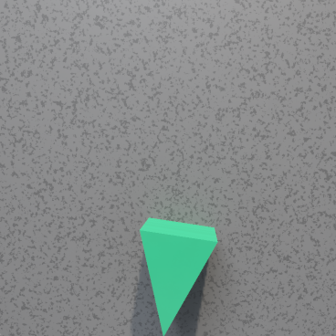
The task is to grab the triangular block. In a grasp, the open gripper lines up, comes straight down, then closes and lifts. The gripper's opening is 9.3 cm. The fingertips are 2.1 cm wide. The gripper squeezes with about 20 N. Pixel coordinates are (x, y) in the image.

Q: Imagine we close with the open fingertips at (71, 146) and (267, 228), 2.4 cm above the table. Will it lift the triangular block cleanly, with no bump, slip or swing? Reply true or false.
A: false
